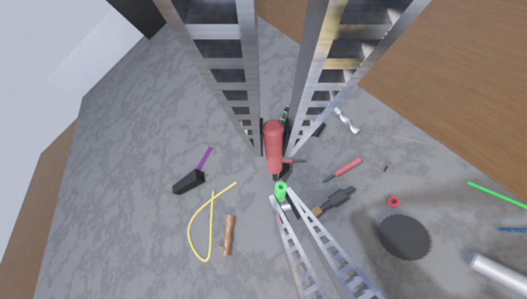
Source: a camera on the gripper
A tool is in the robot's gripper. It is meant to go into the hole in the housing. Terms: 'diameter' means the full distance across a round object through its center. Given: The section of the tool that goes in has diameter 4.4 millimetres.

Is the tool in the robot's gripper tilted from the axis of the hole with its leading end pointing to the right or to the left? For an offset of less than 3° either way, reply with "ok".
ok
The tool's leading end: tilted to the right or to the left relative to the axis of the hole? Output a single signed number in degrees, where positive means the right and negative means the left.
2
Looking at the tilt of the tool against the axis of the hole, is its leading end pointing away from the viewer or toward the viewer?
Away
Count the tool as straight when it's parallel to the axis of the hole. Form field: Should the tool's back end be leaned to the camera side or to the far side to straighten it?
The back end should be leaned 6° to the far side.
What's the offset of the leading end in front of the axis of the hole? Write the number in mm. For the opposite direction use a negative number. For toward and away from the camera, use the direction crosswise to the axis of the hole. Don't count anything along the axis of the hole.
-3.3
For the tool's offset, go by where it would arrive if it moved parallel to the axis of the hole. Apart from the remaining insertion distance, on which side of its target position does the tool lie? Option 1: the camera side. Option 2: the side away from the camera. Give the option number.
2
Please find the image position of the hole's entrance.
(280, 186)
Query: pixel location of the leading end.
(275, 181)
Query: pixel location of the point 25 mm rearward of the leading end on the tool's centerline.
(274, 169)
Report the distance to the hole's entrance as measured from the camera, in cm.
17.2 cm
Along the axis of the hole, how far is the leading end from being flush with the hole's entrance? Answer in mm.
1.7 mm
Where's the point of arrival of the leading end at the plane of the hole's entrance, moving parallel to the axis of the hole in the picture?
(275, 182)
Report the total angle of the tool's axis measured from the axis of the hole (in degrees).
6
